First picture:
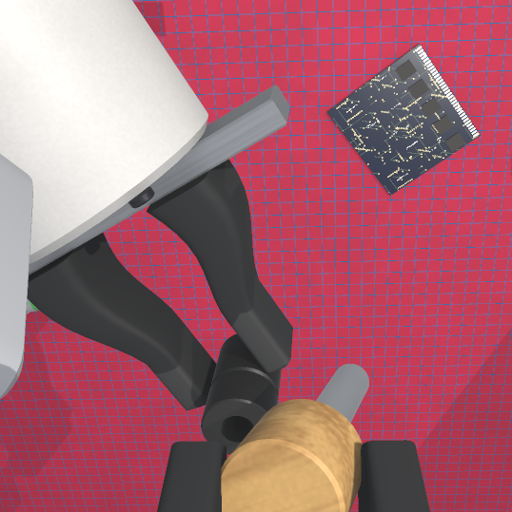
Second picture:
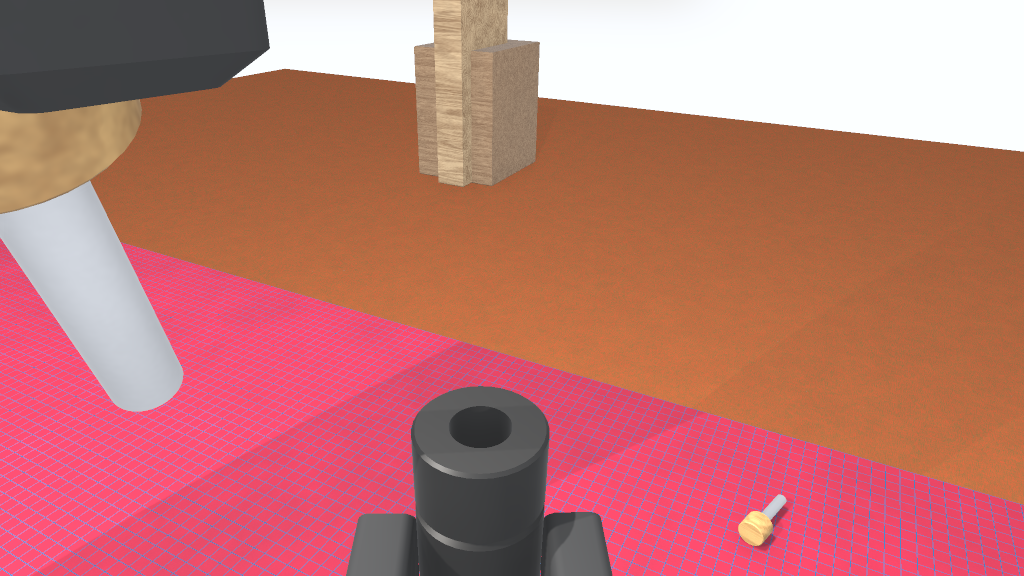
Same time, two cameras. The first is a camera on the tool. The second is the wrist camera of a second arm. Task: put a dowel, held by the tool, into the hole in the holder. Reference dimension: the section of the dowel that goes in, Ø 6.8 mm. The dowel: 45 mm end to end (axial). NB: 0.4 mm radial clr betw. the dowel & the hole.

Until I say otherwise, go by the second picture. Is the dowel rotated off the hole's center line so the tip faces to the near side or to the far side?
far side

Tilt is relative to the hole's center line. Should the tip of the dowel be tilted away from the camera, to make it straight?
No

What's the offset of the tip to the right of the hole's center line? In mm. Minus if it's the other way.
-34.0

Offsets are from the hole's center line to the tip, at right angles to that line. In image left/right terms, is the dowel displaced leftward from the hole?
Yes
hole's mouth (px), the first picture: (237, 429)
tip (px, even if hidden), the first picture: (352, 379)
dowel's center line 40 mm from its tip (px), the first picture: (289, 484)
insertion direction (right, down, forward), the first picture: [0.04, -0.43, 0.90]
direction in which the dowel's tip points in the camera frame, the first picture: [0.28, -0.14, 0.95]
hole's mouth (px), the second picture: (480, 426)
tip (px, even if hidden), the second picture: (149, 386)
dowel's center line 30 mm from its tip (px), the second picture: (9, 145)
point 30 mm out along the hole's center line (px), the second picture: (481, 188)
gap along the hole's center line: 11.6 mm
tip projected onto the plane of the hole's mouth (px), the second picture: (174, 472)
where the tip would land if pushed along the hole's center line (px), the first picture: (350, 344)

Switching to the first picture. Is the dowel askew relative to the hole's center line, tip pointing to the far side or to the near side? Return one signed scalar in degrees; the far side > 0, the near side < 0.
+15.4
